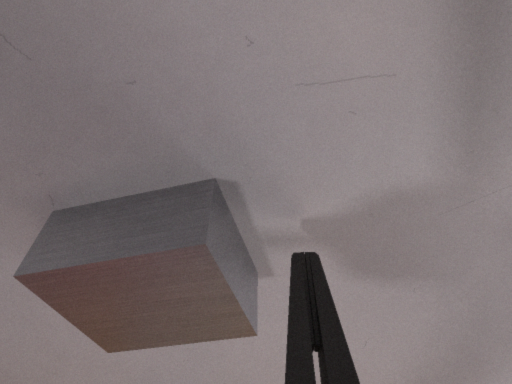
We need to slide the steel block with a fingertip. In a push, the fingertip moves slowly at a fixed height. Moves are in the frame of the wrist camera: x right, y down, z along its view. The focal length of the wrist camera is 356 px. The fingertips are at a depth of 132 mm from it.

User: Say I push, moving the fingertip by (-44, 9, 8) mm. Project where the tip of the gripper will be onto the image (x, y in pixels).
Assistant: (189, 273)

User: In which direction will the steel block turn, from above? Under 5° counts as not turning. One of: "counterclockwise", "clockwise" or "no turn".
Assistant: no turn
